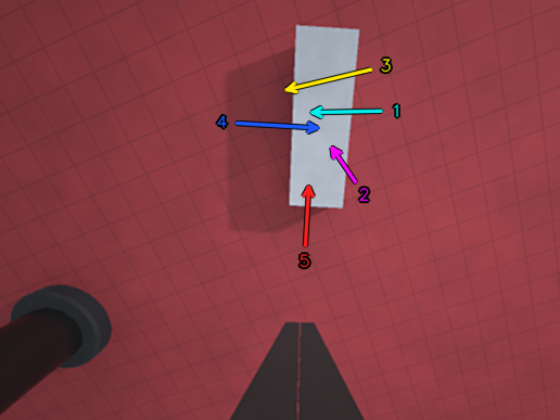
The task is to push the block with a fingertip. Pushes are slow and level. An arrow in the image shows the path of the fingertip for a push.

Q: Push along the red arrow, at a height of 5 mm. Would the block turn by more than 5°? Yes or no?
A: No
